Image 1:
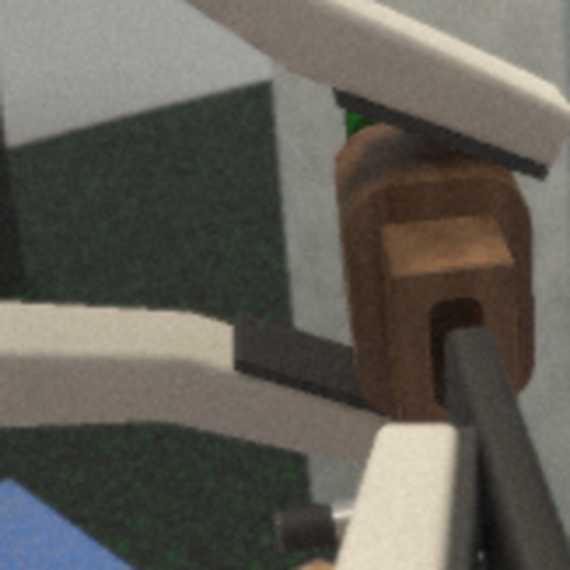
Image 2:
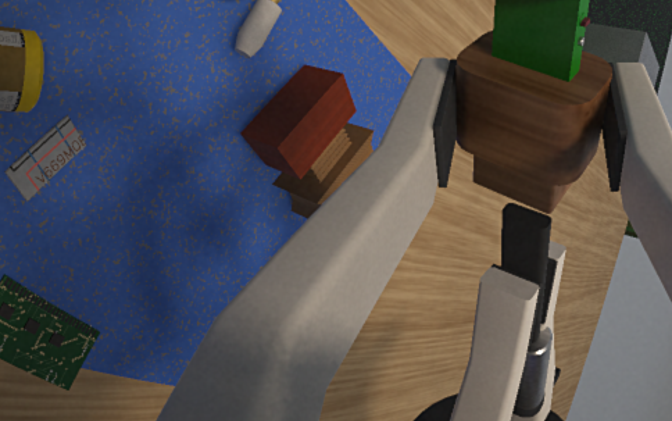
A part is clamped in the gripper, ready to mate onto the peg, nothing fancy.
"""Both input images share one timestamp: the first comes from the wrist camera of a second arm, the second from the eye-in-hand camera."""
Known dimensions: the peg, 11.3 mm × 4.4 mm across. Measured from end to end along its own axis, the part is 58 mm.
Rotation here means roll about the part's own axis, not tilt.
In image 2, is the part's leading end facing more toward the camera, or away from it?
Away
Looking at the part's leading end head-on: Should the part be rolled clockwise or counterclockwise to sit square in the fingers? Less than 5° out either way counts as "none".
Clockwise
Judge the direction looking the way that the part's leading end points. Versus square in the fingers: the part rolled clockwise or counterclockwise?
Clockwise
